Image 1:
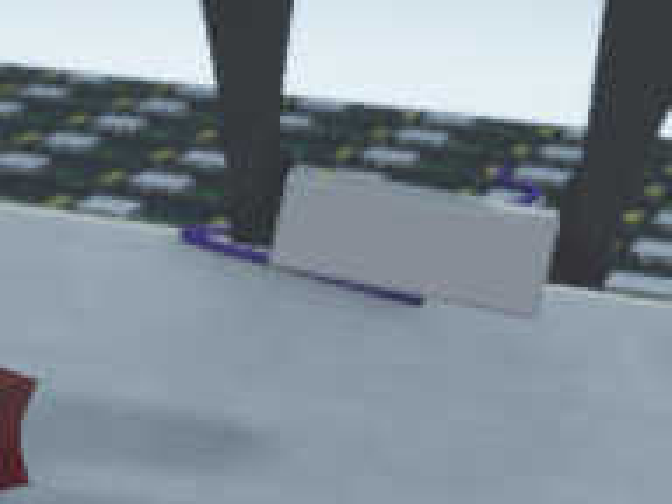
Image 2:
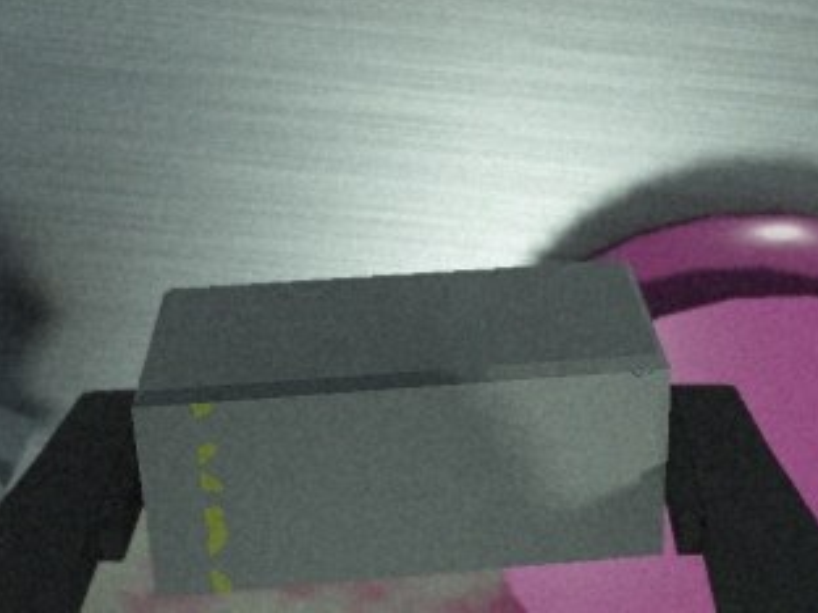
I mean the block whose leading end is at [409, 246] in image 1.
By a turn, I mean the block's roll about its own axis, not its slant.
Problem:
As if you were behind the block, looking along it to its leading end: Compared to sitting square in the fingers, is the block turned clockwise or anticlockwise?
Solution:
anticlockwise
